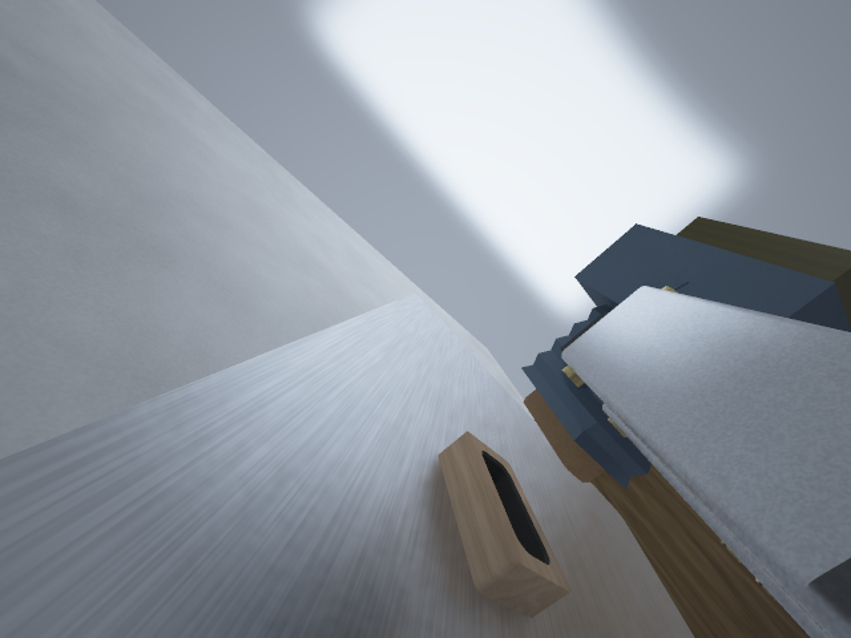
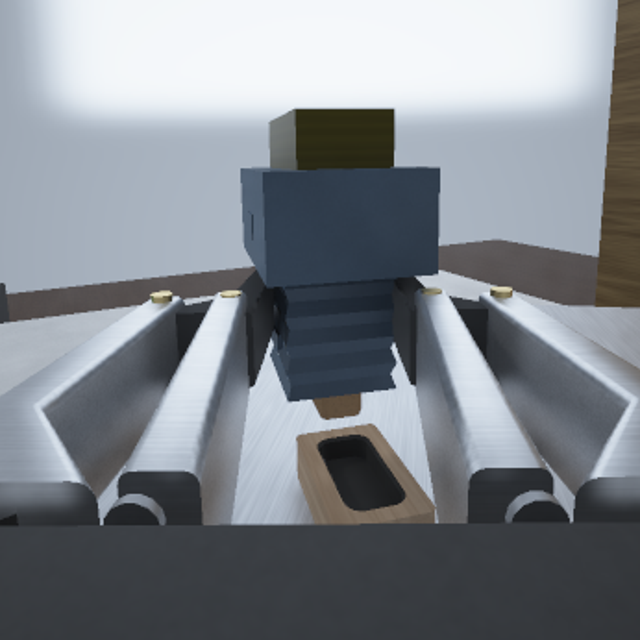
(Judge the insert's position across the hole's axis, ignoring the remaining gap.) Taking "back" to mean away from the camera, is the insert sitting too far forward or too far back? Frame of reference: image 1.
too far forward
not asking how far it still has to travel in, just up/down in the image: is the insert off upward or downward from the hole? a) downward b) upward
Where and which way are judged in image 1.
b
